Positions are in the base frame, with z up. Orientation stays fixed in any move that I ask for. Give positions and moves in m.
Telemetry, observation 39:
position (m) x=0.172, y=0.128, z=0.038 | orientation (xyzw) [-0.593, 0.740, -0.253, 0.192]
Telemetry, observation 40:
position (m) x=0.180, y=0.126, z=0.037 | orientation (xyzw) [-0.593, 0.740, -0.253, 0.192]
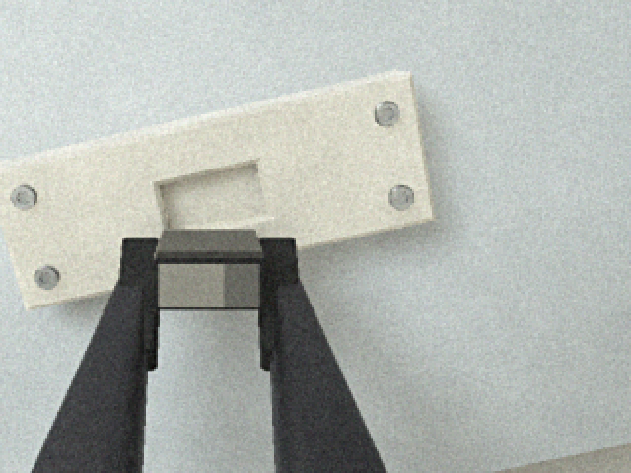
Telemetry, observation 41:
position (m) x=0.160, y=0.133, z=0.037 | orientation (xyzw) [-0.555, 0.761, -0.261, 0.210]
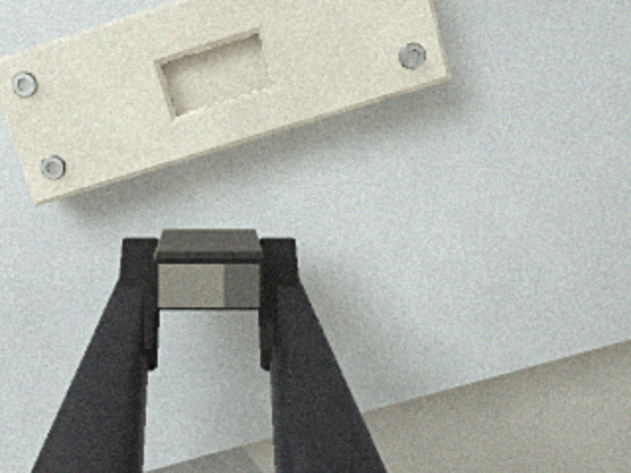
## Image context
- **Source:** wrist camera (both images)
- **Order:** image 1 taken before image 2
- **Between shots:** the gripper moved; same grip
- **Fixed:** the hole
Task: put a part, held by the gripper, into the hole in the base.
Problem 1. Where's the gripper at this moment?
x=0.160, y=0.133, z=0.037
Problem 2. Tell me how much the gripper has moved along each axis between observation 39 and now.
x=-0.012, y=0.005, z=-0.001
